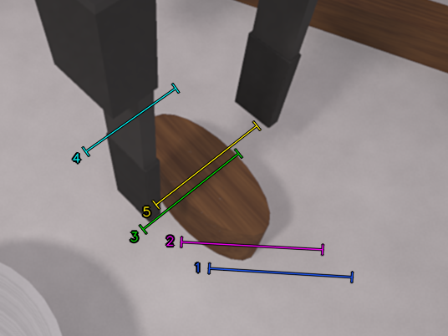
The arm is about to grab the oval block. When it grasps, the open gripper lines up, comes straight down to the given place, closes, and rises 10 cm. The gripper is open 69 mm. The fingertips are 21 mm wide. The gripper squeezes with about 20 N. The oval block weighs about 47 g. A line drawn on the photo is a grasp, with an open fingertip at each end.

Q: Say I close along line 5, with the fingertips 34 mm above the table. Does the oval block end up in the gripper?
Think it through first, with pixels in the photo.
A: Open fingertips: [155, 204] and [256, 125]
Way in: clear.
Between the pads: nothing. They close 2 mm short of it.
Answer: No.
